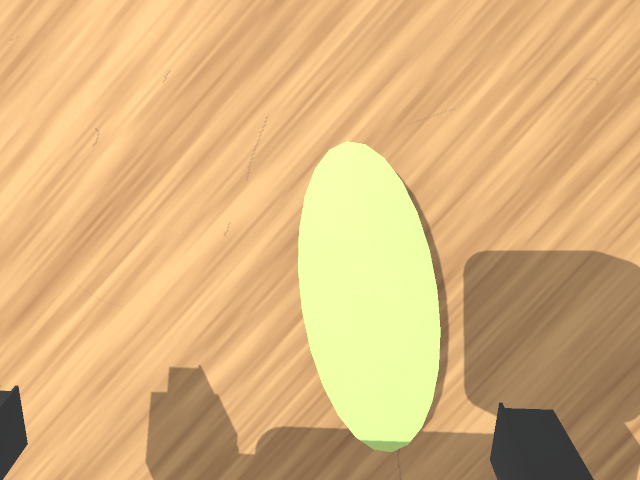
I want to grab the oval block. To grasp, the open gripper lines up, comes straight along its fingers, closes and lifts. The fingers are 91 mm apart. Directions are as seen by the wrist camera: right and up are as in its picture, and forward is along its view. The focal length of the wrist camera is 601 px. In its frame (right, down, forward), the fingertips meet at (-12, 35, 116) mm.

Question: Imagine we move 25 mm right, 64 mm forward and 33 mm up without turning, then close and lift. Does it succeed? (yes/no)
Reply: yes
